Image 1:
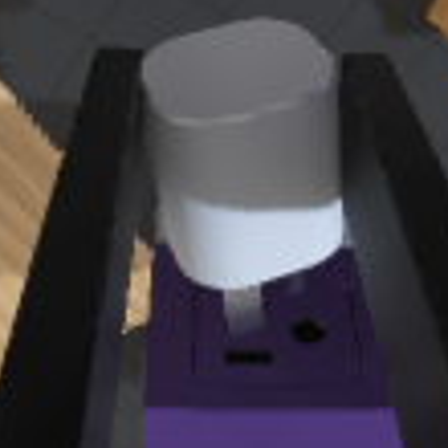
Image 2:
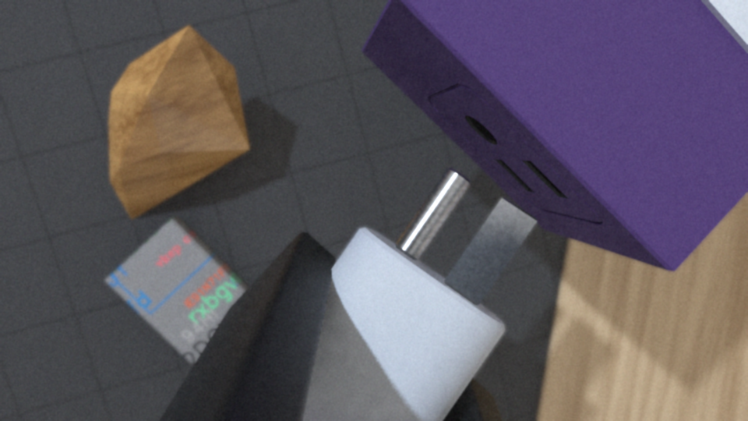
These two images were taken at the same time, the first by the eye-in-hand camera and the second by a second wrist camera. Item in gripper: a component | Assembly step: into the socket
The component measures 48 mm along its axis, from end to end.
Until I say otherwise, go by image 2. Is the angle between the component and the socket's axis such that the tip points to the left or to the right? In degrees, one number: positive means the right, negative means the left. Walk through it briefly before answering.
Tip at (489, 194)
30 mm back along its center line: (386, 343)
If it were straight, that would be at (366, 328)
The difference has a component of 25.0 px to the right
At about 6.13 px/mm, that's 25.0 / 6.13 = 4.1 mm
Its rear end leans asin(4.1 / 30) = 8° that way, so its tip points to the left
Answer: -8
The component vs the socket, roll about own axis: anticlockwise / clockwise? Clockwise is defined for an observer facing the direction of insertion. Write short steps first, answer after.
Across its tip, its midline runs from (448, 166) to (532, 222)
Matched to the socket, that would run from (450, 165) to (528, 221)
So it's rolled about 19° anticlockwise
Answer: Anticlockwise
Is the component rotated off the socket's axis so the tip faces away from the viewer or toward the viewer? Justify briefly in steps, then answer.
If it were straight, the component would be seen about 81° from end-on
It's seen about 83° from end-on
Its rear end leans 83 - 81 = 2° away from the viewer, so its tip points toward the viewer
Answer: Toward
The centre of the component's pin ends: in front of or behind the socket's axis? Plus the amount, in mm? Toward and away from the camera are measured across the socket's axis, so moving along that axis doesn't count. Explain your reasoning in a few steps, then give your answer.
Image 2: tip at (489, 194), socket at (506, 155)
Image 1: tip at (260, 297), socket at (275, 330)
Let g be the gap along the axis, d the offset away from image 2's camera, and s the offset to the right in image 2
s ≈ 2.2 mm
In image 2 it looks 6.4 mm out along the axis: 0.97 g + 0.22 d = 6.4
In image 1 it looks 5.5 mm out along the axis: 0.69 g + 0.67 d - 0.28 s = 5.5
Solving: g = 5.9 mm, d = 3.0 mm
Answer: 3.0 mm behind
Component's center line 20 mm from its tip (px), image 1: (251, 211)
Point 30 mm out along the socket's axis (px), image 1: (289, 201)
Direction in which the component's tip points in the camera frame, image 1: [0.09, 0.84, 0.53]
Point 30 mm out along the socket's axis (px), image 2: (379, 293)
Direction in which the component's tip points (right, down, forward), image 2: [0.57, -0.82, -0.01]
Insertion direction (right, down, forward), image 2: [0.68, -0.74, 0.00]
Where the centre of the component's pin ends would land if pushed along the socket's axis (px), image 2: (514, 167)
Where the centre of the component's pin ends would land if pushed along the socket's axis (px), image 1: (258, 320)
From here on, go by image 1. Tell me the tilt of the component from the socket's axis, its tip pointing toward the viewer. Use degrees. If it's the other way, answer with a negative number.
-1
